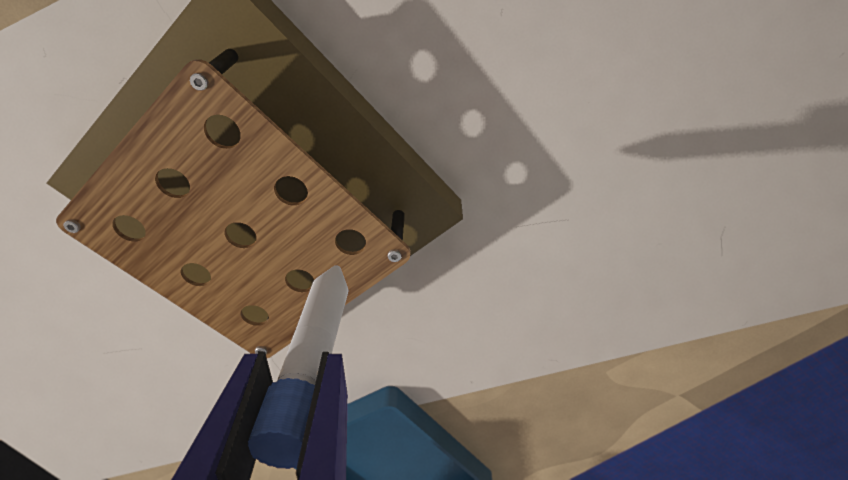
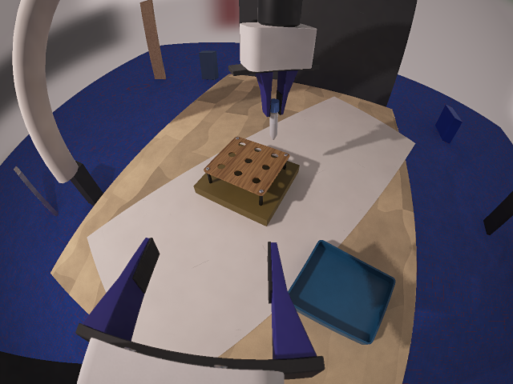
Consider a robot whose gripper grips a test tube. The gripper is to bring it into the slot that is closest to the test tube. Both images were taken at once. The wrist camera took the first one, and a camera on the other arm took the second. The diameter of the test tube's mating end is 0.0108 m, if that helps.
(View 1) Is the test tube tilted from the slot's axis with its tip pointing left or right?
Right
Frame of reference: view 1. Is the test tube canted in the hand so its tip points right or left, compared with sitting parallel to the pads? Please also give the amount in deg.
3° right
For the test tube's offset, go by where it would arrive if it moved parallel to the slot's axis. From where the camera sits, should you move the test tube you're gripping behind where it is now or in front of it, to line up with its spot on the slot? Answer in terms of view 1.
Behind
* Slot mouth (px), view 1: (350, 242)
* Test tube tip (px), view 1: (336, 268)
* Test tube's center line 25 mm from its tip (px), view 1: (318, 325)
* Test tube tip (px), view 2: (273, 139)
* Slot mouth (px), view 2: (274, 155)
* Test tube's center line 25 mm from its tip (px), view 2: (273, 125)
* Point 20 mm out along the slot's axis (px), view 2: (275, 144)
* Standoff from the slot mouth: 24.4 mm
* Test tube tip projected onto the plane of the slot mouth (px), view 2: (272, 152)
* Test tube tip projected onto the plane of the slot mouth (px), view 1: (347, 226)
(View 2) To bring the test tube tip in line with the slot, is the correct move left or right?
Right
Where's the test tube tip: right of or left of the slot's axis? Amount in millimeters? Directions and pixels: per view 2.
3.6 mm left
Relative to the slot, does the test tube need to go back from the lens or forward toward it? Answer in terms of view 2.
Forward toward the lens, 6.1 mm.
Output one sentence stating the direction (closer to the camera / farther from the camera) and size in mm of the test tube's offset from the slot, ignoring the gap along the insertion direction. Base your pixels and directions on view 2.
The test tube is 6.1 mm farther from the camera.
